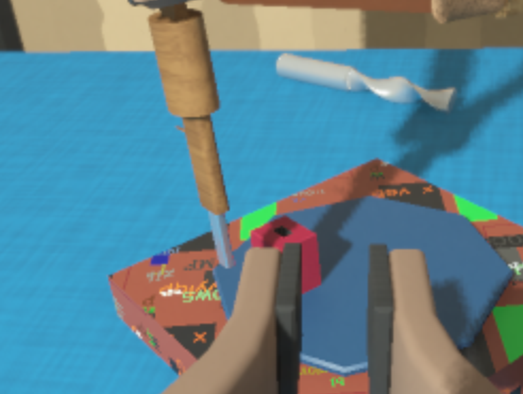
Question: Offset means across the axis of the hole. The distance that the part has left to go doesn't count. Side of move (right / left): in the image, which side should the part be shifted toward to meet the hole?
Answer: Right

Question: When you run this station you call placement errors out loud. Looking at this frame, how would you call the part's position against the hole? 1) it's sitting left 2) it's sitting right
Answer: 1

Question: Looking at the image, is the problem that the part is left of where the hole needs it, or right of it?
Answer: It's left of it.

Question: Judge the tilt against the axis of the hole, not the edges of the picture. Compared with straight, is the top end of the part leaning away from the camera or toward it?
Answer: Away

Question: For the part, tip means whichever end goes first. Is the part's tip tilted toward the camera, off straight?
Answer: Yes.

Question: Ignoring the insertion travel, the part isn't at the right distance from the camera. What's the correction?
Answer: Move it farther from the camera.

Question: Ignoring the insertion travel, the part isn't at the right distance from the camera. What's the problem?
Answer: It's too close to the camera.

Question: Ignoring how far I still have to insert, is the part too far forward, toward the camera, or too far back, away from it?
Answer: It's too far forward.

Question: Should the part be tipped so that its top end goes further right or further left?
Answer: right
